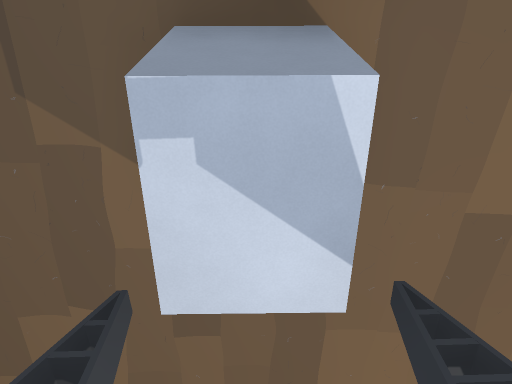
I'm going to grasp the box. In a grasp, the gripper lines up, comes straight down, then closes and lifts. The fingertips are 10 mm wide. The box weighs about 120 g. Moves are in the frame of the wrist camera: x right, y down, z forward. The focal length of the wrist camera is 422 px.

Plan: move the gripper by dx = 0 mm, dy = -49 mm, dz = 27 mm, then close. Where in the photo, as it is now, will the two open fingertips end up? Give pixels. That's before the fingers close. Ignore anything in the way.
(150, 157) and (369, 150)

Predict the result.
It's held firmly, and lifts cleanly.
